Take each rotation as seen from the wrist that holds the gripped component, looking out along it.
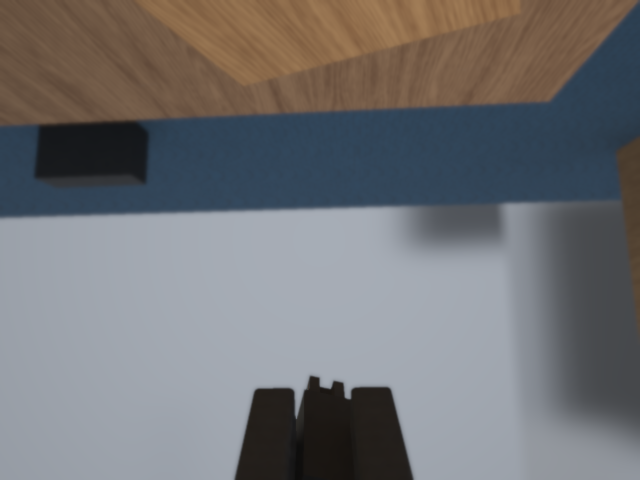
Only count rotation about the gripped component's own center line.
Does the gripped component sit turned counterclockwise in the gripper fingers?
no
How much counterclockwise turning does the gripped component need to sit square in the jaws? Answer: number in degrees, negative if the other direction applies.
14
